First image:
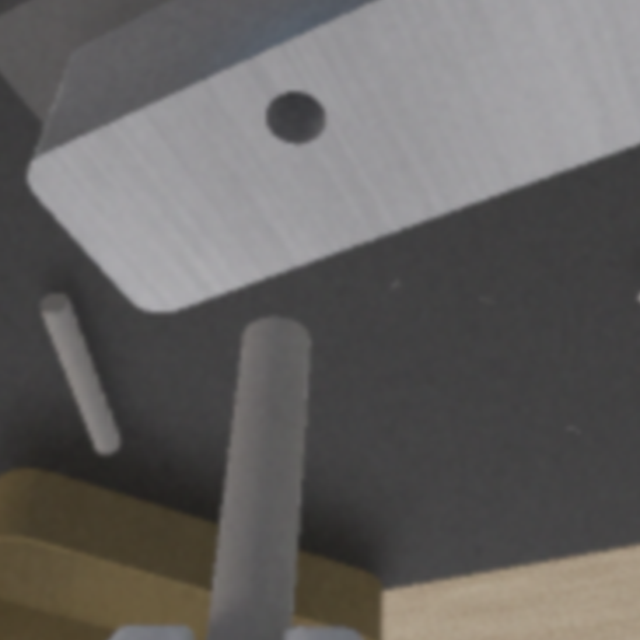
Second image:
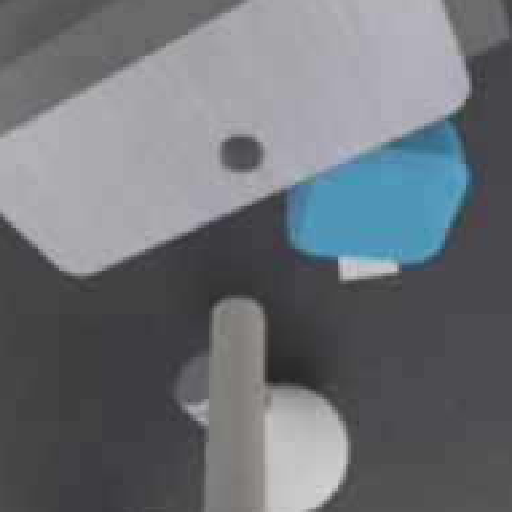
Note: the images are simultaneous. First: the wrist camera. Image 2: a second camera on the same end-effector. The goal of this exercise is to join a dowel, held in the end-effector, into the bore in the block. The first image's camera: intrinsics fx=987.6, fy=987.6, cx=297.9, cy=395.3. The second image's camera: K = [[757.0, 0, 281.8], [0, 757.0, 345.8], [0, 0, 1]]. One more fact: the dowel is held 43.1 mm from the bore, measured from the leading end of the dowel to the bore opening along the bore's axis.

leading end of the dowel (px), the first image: (277, 339)
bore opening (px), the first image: (295, 118)
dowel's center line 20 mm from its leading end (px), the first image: (263, 481)
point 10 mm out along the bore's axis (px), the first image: (291, 160)
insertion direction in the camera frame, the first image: [0.06, -0.77, 0.64]
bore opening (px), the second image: (241, 154)
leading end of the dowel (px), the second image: (238, 315)
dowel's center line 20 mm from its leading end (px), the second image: (236, 419)
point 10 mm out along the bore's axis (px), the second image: (241, 187)
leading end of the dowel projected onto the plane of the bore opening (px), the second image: (240, 149)
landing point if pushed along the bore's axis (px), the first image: (297, 124)

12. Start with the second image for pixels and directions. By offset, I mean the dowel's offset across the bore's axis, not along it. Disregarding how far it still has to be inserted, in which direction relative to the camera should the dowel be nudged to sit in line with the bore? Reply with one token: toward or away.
away

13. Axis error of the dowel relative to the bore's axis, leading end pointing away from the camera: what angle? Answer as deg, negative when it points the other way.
2

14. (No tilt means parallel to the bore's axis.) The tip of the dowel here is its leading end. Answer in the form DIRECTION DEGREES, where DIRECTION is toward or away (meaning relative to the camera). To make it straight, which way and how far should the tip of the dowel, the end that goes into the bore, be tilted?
toward 2

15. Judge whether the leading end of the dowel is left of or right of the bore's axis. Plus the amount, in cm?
0.0 cm

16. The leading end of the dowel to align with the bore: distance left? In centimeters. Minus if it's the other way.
0.0
